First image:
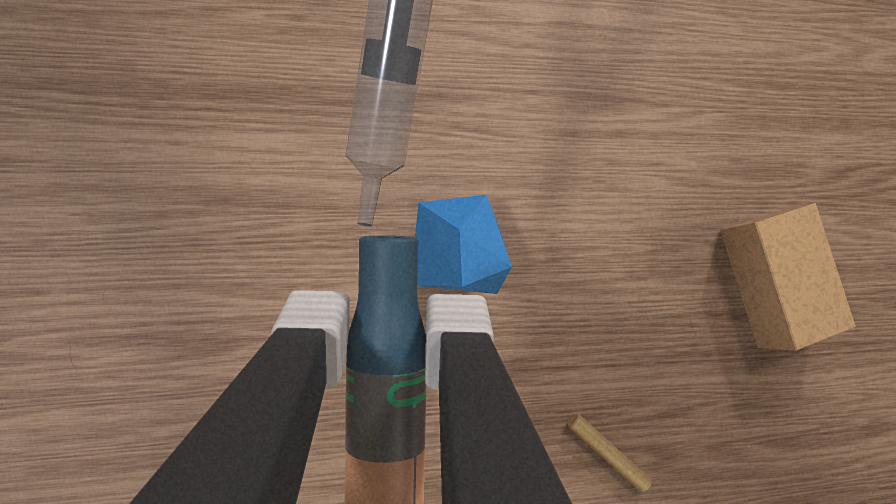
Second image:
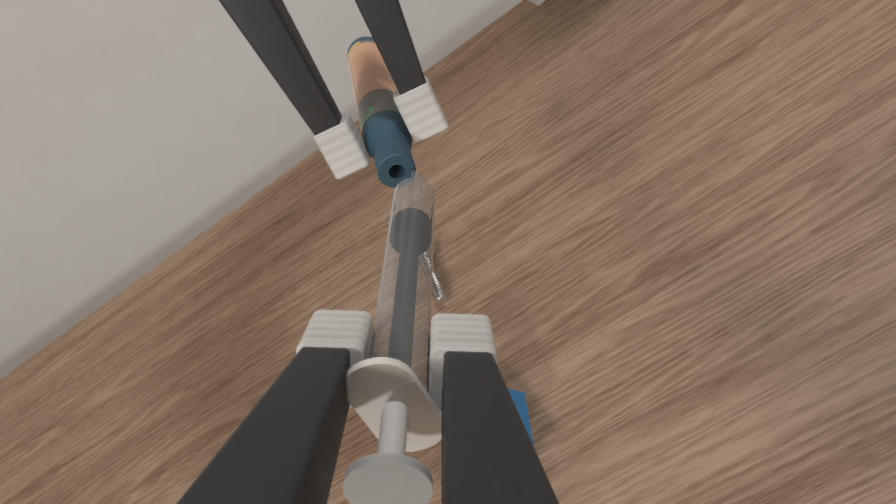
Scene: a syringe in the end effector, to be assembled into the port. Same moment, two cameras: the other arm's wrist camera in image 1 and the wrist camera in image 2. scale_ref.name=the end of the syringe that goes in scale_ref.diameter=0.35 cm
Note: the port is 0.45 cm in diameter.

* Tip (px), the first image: (364, 224)
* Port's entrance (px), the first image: (388, 237)
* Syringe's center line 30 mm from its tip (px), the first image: (391, 59)
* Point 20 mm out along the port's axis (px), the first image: (390, 127)
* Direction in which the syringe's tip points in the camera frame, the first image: [-0.19, 0.96, 0.22]
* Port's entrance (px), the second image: (396, 171)
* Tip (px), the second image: (416, 174)
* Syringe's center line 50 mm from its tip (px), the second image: (406, 284)
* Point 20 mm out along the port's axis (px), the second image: (407, 211)
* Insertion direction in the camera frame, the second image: [-0.19, -0.60, 0.77]
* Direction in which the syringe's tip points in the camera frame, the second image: [0.00, -0.56, 0.83]
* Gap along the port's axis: 2 mm
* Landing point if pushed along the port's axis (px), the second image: (415, 171)
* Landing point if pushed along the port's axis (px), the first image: (364, 235)

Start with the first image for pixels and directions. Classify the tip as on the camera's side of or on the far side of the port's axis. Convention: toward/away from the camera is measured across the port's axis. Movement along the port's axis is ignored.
Far side

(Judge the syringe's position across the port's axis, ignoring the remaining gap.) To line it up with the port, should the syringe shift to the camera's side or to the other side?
the camera's side

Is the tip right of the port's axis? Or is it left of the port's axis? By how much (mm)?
Left, 4 mm

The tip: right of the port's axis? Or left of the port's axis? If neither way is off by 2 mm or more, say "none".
Left

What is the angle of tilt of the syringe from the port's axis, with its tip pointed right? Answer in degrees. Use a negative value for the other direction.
-8

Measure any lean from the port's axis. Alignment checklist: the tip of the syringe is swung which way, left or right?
left

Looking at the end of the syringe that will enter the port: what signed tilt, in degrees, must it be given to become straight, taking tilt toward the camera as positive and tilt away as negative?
8°
